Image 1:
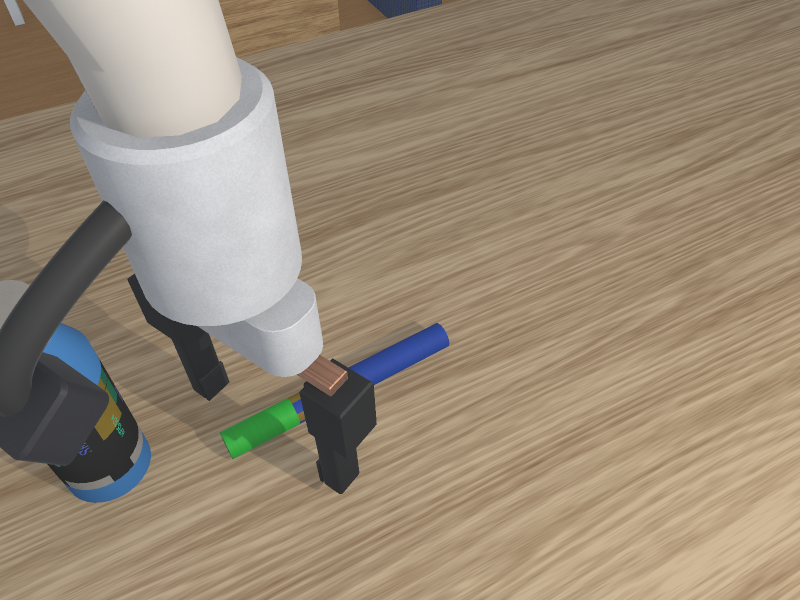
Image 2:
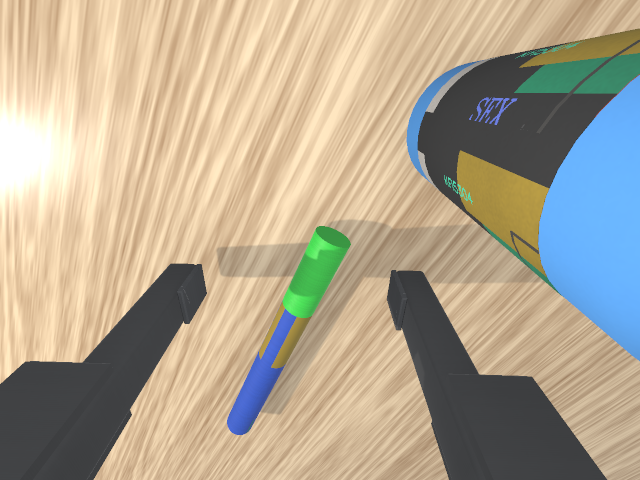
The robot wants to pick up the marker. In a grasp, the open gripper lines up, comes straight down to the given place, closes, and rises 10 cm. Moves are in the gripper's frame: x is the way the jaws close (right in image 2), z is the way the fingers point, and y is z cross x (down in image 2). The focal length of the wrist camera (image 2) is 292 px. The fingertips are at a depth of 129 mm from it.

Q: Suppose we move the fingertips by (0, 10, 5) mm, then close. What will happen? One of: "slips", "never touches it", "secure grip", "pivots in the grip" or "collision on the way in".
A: secure grip

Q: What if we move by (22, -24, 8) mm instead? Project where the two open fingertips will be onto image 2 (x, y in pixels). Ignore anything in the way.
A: (255, 222) and (443, 228)

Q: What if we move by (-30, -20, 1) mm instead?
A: (125, 236) and (321, 242)
